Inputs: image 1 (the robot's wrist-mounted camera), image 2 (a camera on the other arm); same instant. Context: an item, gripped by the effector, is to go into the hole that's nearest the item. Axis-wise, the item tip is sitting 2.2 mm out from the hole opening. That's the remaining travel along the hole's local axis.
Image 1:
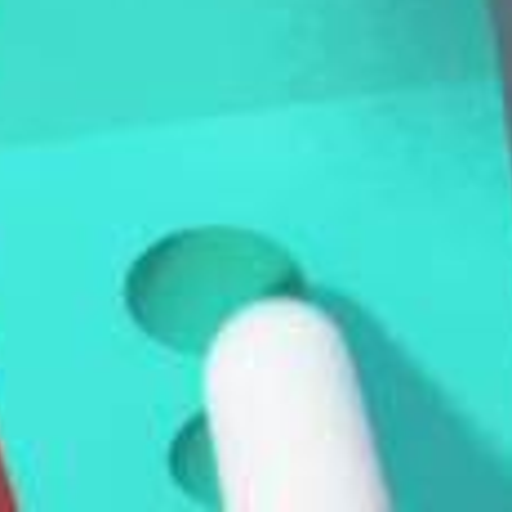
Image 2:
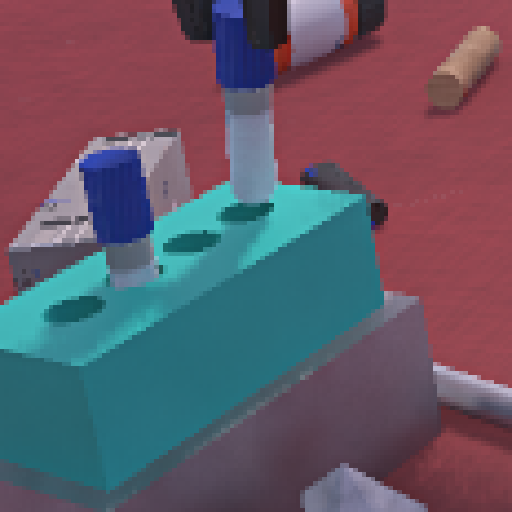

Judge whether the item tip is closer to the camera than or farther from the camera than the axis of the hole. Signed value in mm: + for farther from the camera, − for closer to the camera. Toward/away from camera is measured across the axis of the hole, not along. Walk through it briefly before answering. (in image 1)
Image 1: tip at (265, 319), hole at (214, 291)
Image 2: tip at (254, 202), hole at (245, 211)
Let g be the gap along the axis, d the offset away from image 1's camera, and s the offset to the right in image 1
s ≈ 2.9 mm
In image 1 it looks 1.5 mm out along the axis: 0.76 g + 0.65 d - 0.01 s = 1.5
In image 2 it looks 1.3 mm out along the axis: 0.94 g - 0.2 d - 0.29 s = 1.3
Solving: g = 2.2 mm, d = -0.2 mm
Final answer: -0.2

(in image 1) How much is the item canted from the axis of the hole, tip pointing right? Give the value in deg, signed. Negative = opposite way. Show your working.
Tip at (265, 319)
10 mm back along its center line: (299, 475)
If it were straight, that would be at (266, 480)
The difference has a component of 33.5 px right
At about 19.13 px/mm, that's 33.5 / 19.13 = 1.8 mm
Its tail end leans asin(1.8 / 10) = 10° that way, so its tip points left
Final answer: -10
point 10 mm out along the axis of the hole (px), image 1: (211, 447)
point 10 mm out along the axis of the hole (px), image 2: (235, 160)
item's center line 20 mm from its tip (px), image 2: (247, 102)
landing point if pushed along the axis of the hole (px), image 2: (256, 214)
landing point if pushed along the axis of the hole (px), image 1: (264, 287)

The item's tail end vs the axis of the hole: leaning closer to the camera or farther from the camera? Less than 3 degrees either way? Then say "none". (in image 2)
closer

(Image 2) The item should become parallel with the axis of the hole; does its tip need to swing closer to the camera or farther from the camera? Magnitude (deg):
8 degrees closer
